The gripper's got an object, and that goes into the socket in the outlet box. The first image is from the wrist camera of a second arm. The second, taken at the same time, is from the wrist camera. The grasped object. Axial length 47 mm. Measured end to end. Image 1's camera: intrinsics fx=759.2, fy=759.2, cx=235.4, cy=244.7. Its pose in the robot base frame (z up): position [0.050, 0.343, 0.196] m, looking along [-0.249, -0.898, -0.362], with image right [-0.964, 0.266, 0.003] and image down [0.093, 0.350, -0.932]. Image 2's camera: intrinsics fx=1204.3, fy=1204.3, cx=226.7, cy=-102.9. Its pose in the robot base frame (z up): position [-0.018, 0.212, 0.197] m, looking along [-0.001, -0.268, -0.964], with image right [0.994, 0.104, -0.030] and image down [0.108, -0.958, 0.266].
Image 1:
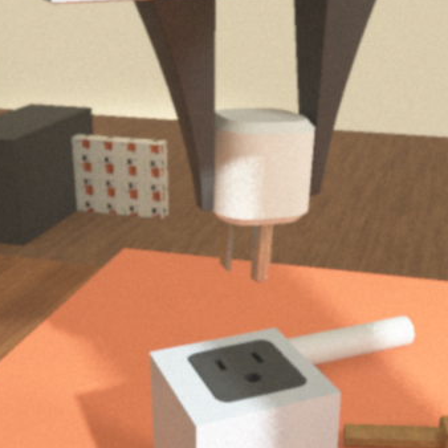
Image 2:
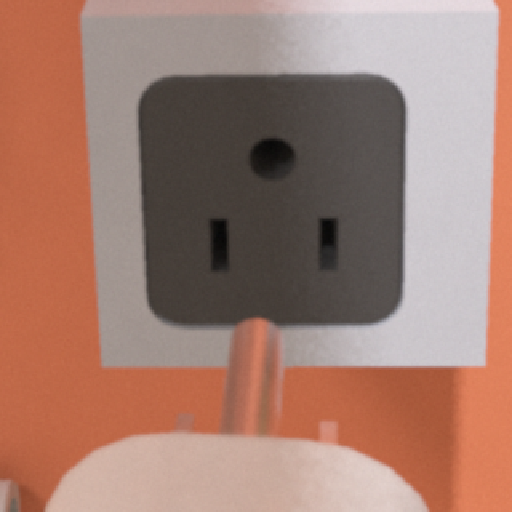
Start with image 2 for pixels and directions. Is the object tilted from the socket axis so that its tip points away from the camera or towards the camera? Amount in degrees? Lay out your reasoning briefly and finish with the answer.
If it were straight, the object would be seen about 38° from end-on
It's seen about 38° from end-on
Its rear end leans 38 - 38 = 0°
=> 0 degrees
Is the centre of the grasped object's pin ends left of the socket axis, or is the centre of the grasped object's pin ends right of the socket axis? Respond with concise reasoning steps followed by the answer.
Tip at [257, 396], socket at [273, 205]
Gap along the axis ≈ 32.9 mm
Pushed straight in, it lands at [258, 206]
Its miss has a component of 14.2 px left
Scale that way ≈ 8.69 px/mm
Offset = 14.2 / 8.69 = 1.6 mm
=> Left
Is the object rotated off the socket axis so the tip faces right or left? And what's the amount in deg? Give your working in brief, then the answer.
Tip at [257, 396]
10 mm back along its center line: [250, 478]
If it were straight, that would be at [256, 478]
The difference has a component of 6.4 px left
At about 12.37 px/mm, that's 6.4 / 12.37 = 0.5 mm
Its rear end leans asin(0.5 / 10) = 3° that way, so its tip points right
=> Right, 3 degrees
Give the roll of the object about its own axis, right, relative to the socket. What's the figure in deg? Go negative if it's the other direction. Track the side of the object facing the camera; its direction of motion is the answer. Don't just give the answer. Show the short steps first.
Across its tip, its midline runs from [177, 391] to [337, 400]
Matched to the socket, that would run from [177, 393] to [337, 398]
So it's rolled about 1° right
=> 1
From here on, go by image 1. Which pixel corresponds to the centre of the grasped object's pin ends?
[250, 272]
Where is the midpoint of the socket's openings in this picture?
[245, 368]
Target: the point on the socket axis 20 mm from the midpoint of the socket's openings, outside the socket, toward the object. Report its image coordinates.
[245, 311]
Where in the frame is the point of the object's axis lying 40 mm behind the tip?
[258, 141]
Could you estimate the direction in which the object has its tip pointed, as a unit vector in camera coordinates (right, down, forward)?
[-0.05, 0.94, 0.34]
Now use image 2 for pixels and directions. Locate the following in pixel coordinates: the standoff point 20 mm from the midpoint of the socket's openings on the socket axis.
[274, 308]
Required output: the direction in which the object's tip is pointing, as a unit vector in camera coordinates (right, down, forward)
[0.08, -0.27, 0.96]
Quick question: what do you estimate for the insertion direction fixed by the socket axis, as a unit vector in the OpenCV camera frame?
[0.03, -0.27, 0.96]
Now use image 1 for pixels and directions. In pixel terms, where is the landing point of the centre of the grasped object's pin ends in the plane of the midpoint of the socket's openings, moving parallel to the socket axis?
[249, 367]
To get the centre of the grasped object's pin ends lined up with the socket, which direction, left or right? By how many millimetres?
Left, 1.5 mm
